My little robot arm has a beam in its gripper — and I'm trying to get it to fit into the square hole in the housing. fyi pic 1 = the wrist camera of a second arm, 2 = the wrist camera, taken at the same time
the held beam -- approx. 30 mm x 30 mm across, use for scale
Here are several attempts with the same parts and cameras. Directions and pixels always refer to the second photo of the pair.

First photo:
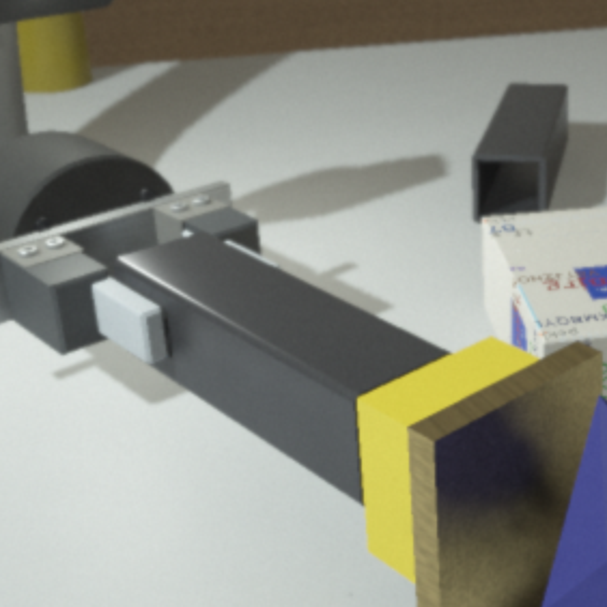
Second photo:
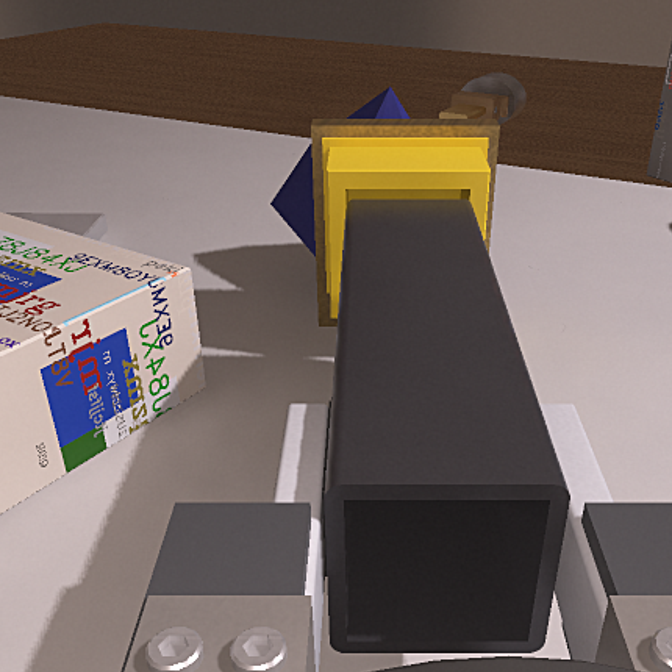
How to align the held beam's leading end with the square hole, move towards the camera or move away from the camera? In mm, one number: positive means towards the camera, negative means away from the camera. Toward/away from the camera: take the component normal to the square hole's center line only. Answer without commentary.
0
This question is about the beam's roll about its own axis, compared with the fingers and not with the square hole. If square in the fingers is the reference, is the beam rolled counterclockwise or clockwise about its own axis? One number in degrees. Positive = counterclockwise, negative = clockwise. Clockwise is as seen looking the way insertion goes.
0
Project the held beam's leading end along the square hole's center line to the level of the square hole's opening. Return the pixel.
(406, 248)

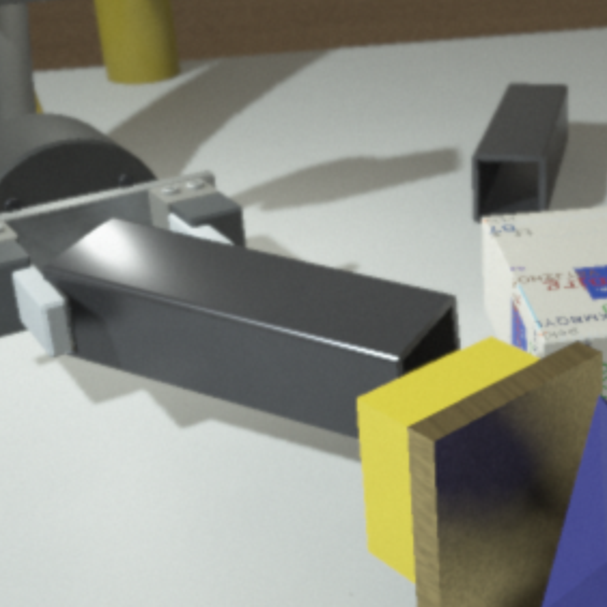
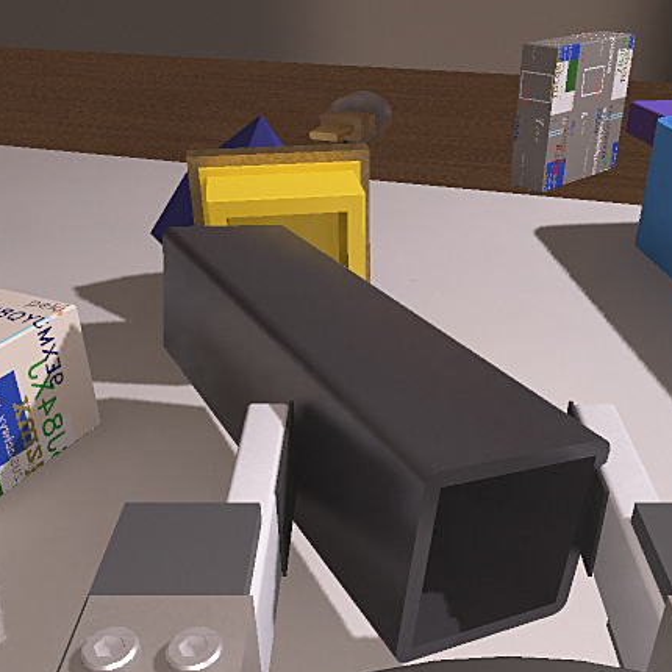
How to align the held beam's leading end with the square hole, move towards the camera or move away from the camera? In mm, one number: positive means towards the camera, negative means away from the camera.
-4
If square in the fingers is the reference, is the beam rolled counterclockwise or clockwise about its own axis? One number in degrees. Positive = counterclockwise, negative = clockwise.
-7
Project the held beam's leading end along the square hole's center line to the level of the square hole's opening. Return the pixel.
(225, 261)
